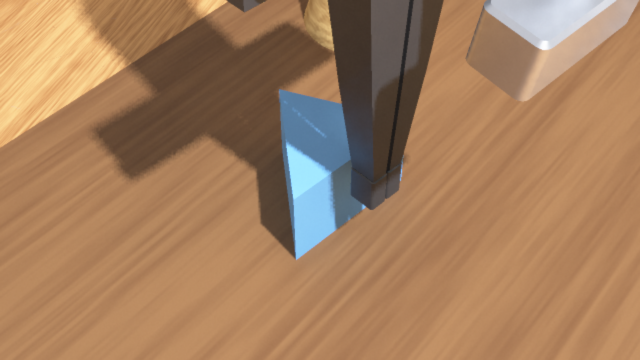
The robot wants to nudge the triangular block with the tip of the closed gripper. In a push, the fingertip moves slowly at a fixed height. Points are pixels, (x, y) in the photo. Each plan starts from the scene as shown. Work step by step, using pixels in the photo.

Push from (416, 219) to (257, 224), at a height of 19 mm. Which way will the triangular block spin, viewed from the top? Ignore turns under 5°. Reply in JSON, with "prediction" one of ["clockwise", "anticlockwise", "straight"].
Center of mass: (326, 165)
Looking along the push, its line passes 33 mm left of the center of mass.
Pushing on the left turns it clockwise.
Answer: {"prediction": "clockwise"}

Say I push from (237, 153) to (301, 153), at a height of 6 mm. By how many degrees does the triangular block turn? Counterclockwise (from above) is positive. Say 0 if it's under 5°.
Center of mass: (326, 165)
Looking along the push, its line passes 22 mm left of the center of mass.
Pushing on the left turns it clockwise.
Answer: -26
